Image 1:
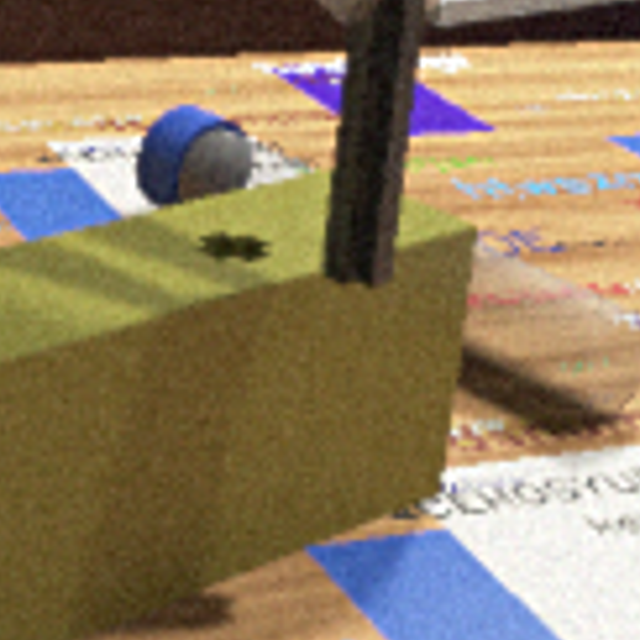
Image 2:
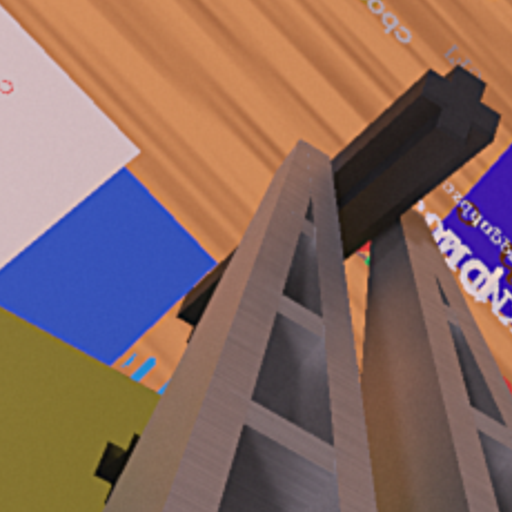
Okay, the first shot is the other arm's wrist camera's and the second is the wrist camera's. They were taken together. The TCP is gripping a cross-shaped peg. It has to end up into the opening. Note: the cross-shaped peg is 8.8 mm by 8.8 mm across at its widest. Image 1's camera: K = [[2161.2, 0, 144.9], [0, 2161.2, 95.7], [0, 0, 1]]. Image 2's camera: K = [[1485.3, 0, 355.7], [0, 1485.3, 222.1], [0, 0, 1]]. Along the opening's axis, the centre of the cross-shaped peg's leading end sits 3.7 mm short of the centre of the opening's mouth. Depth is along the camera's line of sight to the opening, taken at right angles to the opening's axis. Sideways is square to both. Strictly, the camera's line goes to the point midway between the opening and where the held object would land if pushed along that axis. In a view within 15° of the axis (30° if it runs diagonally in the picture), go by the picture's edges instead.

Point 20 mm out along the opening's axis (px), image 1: (248, 105)
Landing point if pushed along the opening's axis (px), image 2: (196, 333)

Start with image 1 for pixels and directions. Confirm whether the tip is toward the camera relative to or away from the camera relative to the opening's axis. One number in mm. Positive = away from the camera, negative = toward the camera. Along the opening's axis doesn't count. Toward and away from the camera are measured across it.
-14.6

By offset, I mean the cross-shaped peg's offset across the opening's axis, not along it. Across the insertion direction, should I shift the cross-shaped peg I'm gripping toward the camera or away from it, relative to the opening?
I should shift it away from the camera.
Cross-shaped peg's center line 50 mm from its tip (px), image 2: (411, 148)
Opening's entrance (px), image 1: (234, 246)

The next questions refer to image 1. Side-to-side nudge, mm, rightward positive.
-16.1 mm

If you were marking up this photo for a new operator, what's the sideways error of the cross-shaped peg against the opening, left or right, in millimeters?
Right, 16.1 mm
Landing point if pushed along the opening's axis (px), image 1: (352, 302)
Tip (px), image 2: (208, 323)
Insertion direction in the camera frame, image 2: [-0.50, 0.41, 0.76]
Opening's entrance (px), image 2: (136, 476)
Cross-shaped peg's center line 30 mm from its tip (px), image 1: (383, 48)
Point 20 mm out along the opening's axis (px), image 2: (205, 426)
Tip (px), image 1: (355, 275)
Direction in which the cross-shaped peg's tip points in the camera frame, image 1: [-0.08, 0.95, 0.30]

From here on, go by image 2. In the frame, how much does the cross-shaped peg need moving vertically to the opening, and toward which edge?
9.3 mm, toward the bottom edge

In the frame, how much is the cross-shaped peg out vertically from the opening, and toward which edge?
9.3 mm, toward the top edge
